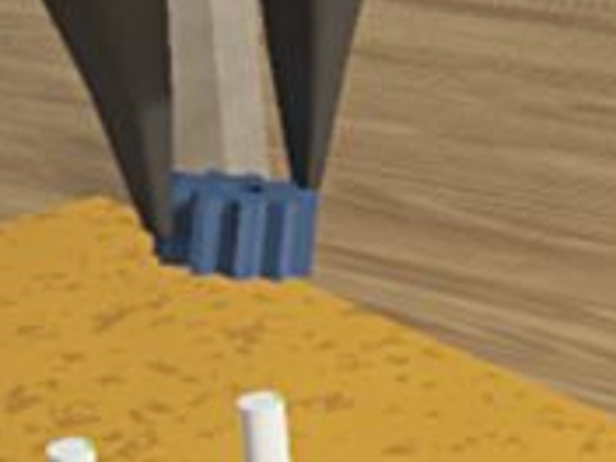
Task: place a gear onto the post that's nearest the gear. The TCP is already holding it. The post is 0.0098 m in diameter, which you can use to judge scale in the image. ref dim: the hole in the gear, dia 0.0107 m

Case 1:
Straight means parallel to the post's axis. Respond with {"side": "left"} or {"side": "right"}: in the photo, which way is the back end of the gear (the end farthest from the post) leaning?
{"side": "right"}
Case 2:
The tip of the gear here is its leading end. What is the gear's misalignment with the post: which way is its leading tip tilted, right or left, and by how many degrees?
Left, 11 degrees
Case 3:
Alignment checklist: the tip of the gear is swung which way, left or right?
left
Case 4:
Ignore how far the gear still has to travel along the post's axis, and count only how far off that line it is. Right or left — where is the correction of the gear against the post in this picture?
Right
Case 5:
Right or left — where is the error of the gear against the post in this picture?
Left
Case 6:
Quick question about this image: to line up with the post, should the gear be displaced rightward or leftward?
It should be displaced rightward.
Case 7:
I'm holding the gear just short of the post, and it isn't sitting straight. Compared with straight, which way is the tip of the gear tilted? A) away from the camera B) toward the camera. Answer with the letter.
B
